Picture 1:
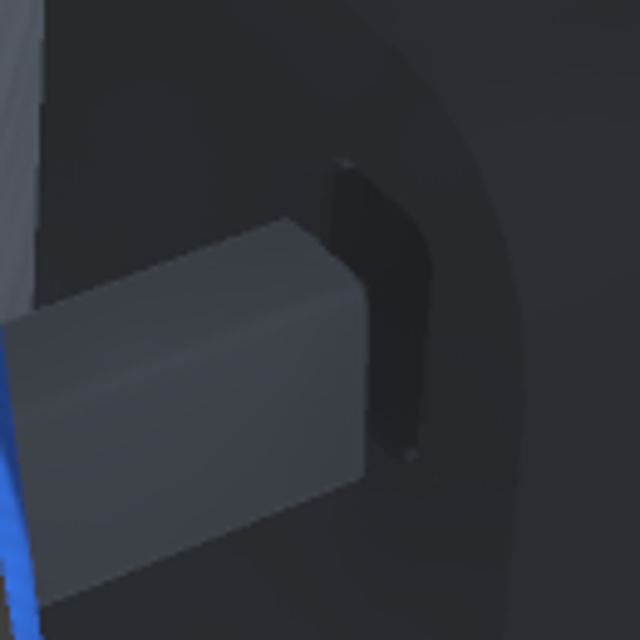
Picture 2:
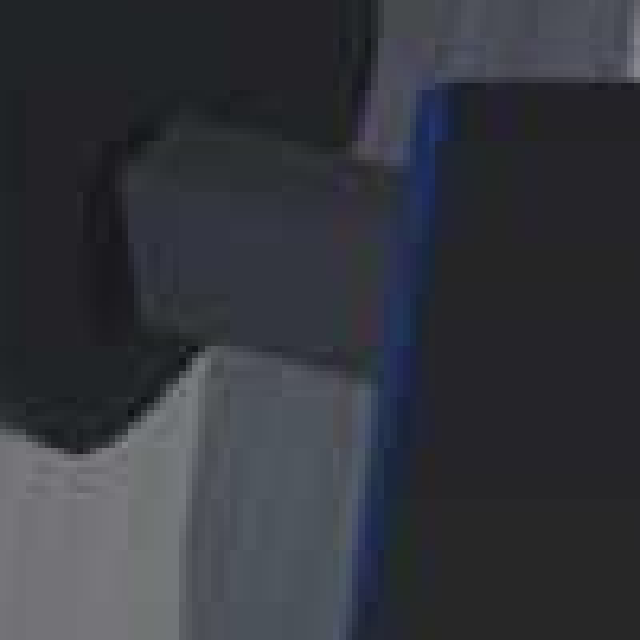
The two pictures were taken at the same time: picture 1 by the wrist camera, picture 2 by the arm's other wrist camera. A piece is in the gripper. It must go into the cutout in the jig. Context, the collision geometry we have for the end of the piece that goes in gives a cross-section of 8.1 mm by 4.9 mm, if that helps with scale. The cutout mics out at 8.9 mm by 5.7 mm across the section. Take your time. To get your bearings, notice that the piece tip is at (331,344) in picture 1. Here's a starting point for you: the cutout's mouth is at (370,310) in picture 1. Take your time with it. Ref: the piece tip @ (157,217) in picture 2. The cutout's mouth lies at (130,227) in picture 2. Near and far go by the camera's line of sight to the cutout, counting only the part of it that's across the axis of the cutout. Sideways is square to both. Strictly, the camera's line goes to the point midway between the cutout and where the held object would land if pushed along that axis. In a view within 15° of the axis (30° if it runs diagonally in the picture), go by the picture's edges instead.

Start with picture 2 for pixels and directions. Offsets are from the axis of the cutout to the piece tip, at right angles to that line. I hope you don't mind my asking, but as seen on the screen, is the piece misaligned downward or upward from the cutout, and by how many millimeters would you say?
Upward, 1 mm

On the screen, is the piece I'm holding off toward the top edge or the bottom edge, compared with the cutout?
top

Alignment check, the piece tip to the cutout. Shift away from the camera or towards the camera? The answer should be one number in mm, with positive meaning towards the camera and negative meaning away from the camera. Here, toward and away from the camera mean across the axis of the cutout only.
-1

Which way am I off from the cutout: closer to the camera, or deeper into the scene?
Closer to the camera.

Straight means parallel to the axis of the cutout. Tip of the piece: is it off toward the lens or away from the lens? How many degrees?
Away from the lens, 4°

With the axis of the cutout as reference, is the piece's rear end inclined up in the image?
Yes

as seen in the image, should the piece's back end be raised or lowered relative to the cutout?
it should be lowered.

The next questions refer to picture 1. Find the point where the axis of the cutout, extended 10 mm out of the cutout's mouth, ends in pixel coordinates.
(110,386)

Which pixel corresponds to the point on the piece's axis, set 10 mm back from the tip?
(72,444)

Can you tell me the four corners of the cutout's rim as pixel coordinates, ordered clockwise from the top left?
(330,151), (431,241), (411,470), (314,374)

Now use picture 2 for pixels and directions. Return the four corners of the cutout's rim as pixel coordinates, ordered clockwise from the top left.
(84,178), (160,105), (172,273), (99,351)

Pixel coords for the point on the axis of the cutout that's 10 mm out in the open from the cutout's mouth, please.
(329,288)

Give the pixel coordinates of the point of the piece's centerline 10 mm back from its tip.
(355,268)

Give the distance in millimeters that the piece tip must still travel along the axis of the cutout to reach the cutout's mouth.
1 mm

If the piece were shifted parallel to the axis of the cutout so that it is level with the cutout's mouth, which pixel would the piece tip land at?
(128,209)

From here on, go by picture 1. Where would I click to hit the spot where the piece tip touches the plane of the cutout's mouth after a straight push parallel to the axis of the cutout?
(369,333)
